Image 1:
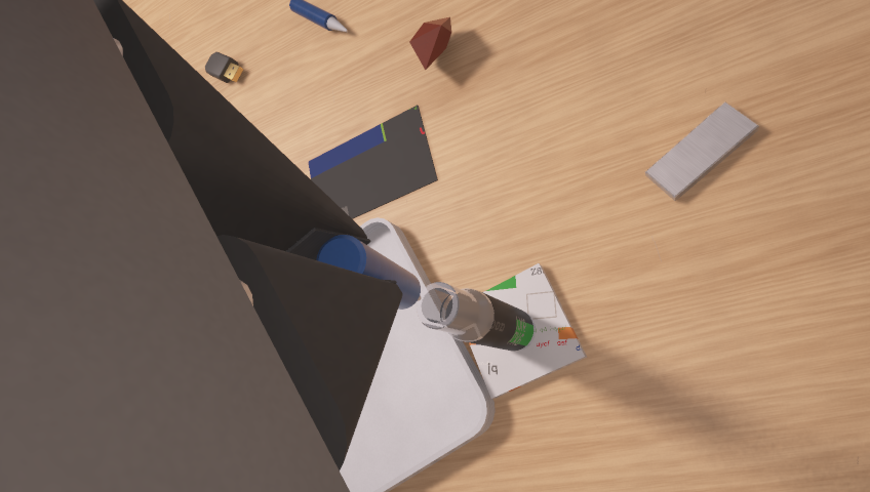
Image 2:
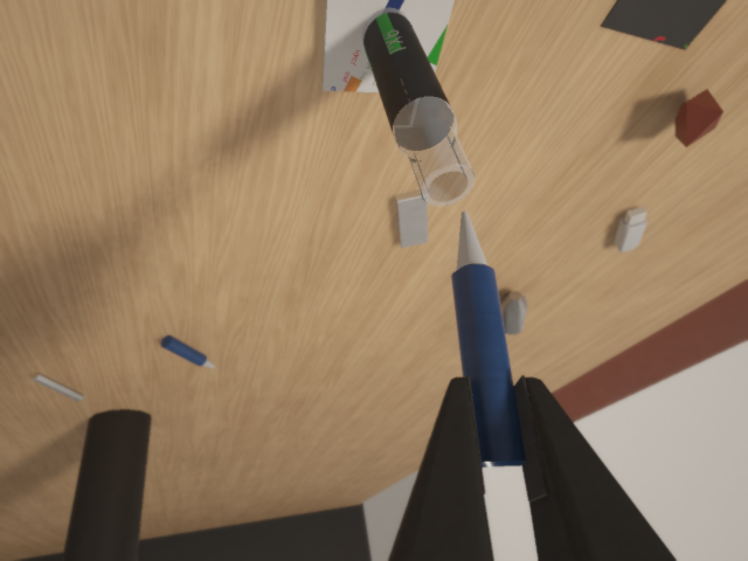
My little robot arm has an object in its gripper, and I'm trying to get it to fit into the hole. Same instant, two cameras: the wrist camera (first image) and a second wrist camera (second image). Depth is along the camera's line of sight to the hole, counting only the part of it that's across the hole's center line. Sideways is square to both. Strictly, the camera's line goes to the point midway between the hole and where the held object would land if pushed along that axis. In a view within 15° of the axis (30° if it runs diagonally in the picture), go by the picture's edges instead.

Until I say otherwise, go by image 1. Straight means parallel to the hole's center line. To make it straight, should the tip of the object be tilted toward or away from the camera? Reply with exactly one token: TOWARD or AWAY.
TOWARD
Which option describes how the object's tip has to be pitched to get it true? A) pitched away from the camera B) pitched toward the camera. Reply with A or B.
B
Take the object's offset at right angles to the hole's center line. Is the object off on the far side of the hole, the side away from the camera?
Yes
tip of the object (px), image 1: (418, 298)
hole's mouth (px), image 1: (436, 305)
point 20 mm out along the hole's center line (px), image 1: (408, 296)
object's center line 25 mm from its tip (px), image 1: (395, 286)
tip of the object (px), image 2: (464, 212)
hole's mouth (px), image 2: (448, 187)
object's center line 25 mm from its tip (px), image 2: (476, 297)
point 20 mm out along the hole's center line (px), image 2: (469, 240)
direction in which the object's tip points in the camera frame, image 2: [-0.03, -0.91, 0.41]
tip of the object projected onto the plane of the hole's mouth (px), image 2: (452, 185)
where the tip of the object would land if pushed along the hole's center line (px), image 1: (433, 302)
